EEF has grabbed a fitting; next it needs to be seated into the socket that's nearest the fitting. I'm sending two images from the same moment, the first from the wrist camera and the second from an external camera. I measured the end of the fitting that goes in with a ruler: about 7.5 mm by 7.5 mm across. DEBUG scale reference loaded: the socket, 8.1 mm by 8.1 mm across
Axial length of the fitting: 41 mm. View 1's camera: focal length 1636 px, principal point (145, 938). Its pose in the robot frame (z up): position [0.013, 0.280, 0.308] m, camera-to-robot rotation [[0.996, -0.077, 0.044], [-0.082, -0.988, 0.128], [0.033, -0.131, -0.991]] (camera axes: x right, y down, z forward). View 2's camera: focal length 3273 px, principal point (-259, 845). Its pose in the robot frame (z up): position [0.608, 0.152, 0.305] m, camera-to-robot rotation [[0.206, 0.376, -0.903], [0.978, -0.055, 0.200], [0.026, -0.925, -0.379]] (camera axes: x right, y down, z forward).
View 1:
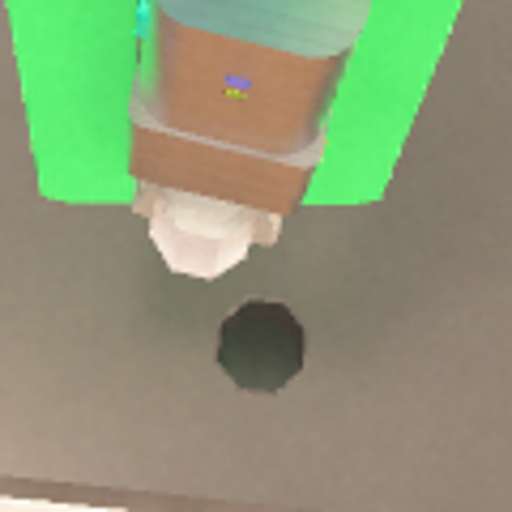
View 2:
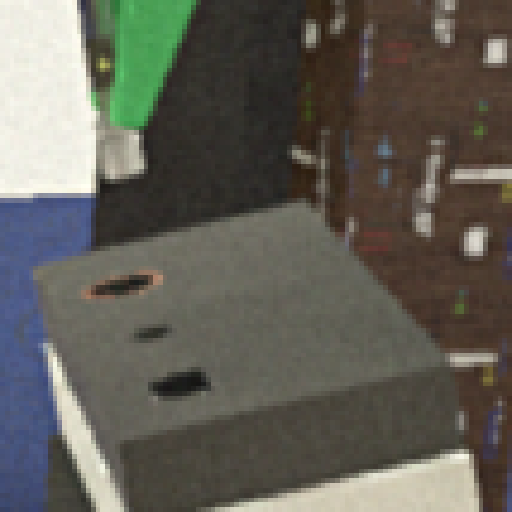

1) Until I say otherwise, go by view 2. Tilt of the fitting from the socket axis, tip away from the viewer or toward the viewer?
away
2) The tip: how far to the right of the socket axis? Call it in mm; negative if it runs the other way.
0.9
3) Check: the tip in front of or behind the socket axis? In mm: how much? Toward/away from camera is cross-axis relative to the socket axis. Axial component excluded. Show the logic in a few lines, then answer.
View 2: tip at (122, 171), socket at (149, 333)
View 1: tip at (201, 226), socket at (262, 345)
Let g be the gap along the axis, d the offset away from view 2's camera, and s the offset to the right in view 2
s ≈ 0.9 mm
In view 2 it looks 29.9 mm out along the axis: 0.97 g + 0.26 d = 29.9
In view 1 it looks -7.3 mm across the axis (right is positive): -0.99 d - 0.13 s = -7.3
Solving: g = 28.9 mm, d = 7.3 mm
Answer: behind, 7.3 mm
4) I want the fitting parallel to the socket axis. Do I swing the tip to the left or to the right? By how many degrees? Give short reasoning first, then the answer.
Tip at (122, 171)
30 mm back along its center line: (94, 10)
If it were straight, that would be at (91, 9)
The difference has a component of 2.1 px to the right
At about 5.56 px/mm, that's 2.1 / 5.56 = 0.4 mm
Its rear end leans asin(0.4 / 30) = 1° that way, so its tip points to the left
Answer: right, 1°
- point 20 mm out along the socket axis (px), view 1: (280, 289)
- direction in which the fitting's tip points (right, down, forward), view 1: [-0.04, -0.12, 0.99]
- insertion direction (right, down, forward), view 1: [-0.01, -0.13, 0.99]
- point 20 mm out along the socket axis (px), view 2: (129, 228)
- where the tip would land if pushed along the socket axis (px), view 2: (151, 322)
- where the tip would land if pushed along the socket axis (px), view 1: (189, 320)
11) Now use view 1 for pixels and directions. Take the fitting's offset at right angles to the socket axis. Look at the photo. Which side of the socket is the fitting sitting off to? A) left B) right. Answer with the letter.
A
